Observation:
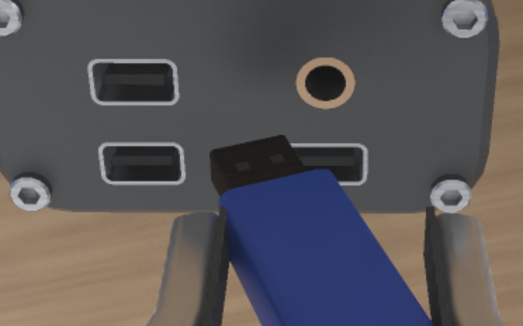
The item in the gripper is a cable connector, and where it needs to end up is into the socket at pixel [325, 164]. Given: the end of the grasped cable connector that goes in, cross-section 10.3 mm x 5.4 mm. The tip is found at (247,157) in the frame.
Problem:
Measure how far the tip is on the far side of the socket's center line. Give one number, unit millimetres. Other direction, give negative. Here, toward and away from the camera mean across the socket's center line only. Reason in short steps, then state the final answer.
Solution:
Tip at (247,157), socket at (325,164)
Gap along the axis ≈ 13.4 mm
Pushed straight in, it lands at (254,105)
Its miss has a component of 54.3 px toward the camera
Scale that way ≈ 5.92 px/mm
Offset = 54.3 / 5.92 = 9.2 mm
Final answer: -9.2

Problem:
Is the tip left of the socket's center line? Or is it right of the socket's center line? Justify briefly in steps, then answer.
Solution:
Tip at (247,157), socket at (325,164)
Gap along the axis ≈ 13.4 mm
Pushed straight in, it lands at (254,105)
Its miss has a component of 74.5 px left
Scale that way ≈ 6.98 px/mm
Offset = 74.5 / 6.98 = 10.7 mm
Final answer: left

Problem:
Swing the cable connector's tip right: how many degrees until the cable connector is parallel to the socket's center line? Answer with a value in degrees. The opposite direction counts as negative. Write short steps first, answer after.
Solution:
Tip at (247,157)
30 mm back along its center line: (335,309)
If it were straight, that would be at (229,310)
The difference has a component of 105.5 px right
At about 9.27 px/mm, that's 105.5 / 9.27 = 11.4 mm
Its rear end leans asin(11.4 / 30) = 22° that way, so its tip points left
Final answer: +22

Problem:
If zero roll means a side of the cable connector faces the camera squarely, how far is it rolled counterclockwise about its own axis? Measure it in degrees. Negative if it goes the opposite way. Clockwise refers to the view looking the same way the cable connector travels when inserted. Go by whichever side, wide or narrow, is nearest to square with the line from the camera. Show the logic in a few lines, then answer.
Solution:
Across its tip, its midline runs from (209,166) to (285,149)
Square to the camera, that would run from (213,177) to (282,137)
So it's rolled about 22° clockwise
Final answer: -22

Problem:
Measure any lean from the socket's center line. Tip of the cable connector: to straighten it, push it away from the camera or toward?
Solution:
Away

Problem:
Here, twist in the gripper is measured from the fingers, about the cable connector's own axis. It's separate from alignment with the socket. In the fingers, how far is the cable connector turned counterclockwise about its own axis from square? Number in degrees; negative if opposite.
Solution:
-1

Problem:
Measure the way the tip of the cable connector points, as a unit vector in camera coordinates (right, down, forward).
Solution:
[-0.37, -0.54, 0.76]

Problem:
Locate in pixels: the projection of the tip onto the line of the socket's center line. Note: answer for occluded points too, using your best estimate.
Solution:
(324,219)
